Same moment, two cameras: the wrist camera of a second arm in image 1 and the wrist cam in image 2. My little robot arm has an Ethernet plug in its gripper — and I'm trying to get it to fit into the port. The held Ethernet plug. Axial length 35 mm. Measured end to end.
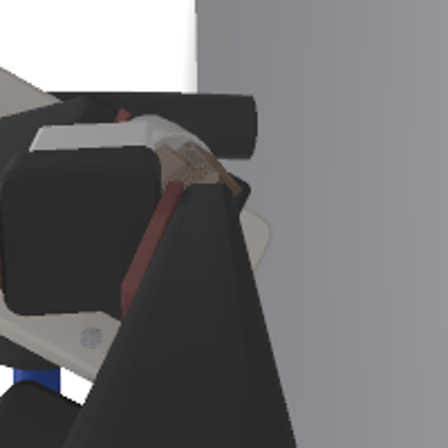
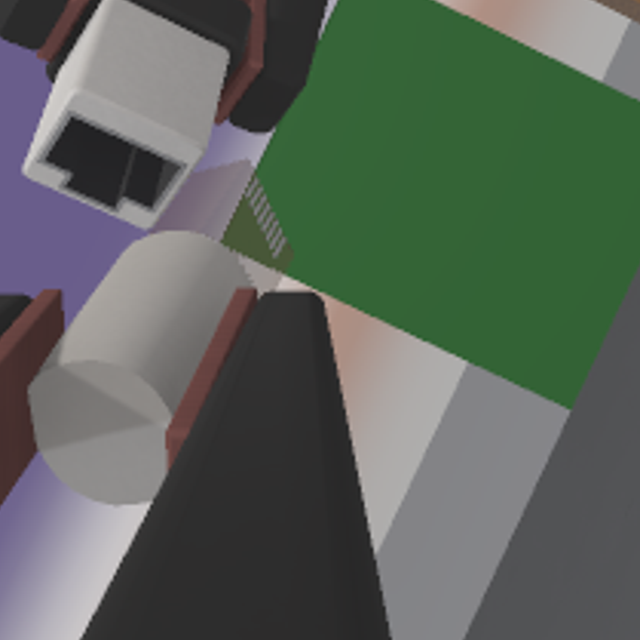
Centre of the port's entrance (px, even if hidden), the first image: (98,175)
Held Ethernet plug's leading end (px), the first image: (197,200)
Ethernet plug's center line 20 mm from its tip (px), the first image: (164,174)
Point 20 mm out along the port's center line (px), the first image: (109,134)
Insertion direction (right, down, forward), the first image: [0.11, 0.14, -0.98]
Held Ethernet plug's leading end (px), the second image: (244,213)
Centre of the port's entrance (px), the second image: (112,163)
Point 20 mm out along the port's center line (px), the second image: (67,309)
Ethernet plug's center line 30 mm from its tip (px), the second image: (128,396)
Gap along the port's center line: 5 mm
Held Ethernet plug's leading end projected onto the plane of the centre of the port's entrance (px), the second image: (251,178)
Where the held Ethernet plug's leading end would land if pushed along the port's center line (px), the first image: (197,213)
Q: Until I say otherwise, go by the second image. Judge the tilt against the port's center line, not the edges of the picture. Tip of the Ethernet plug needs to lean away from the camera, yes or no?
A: No
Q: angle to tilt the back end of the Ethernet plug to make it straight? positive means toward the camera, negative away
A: -10°
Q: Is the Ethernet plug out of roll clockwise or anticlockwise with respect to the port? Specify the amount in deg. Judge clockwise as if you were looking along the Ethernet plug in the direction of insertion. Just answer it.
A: Clockwise, 35 deg
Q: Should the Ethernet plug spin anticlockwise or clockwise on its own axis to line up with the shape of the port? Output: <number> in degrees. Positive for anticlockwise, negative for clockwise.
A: +35
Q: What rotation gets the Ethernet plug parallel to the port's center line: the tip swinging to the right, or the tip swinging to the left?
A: Left
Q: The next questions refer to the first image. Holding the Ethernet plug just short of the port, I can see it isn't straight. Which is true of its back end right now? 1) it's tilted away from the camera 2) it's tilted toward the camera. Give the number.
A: 1
